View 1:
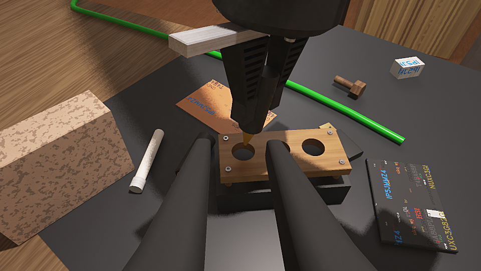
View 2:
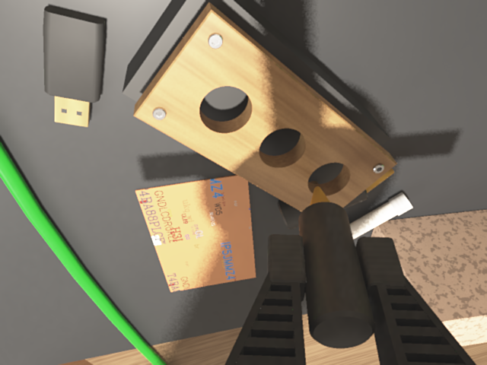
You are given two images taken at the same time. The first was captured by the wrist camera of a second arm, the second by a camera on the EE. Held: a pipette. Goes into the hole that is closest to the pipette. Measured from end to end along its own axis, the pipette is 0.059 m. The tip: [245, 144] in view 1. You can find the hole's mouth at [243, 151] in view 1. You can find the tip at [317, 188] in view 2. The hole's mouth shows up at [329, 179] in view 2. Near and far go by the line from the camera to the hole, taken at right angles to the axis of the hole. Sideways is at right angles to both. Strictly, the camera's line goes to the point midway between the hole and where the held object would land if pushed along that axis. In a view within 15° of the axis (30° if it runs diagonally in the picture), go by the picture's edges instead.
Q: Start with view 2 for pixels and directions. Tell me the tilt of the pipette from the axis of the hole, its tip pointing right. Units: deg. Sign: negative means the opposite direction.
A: 8.8

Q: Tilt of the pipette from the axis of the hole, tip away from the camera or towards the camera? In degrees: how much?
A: away, 8.2°

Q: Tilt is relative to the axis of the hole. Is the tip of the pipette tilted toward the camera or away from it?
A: away
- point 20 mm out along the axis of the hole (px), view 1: [244, 131]
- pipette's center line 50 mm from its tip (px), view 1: [262, 84]
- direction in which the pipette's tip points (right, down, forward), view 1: [-0.20, 0.73, 0.65]
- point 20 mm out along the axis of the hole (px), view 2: [348, 217]
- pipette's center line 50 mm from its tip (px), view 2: [337, 302]
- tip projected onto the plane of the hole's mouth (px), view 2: [316, 186]
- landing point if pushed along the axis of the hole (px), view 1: [245, 145]

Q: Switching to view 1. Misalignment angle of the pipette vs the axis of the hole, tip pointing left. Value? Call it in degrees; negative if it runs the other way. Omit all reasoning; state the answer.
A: 10.1

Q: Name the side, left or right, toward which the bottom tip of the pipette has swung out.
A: left
